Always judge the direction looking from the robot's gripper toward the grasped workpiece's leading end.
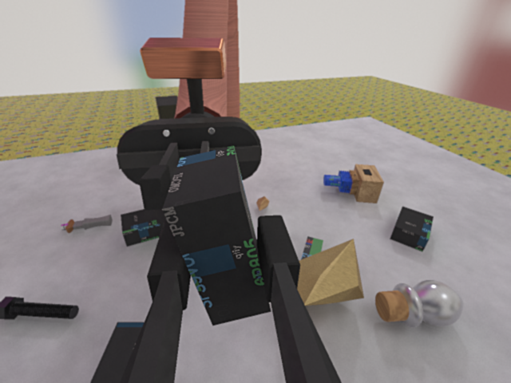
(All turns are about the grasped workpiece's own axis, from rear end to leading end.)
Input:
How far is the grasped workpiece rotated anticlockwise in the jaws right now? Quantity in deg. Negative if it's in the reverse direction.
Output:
12
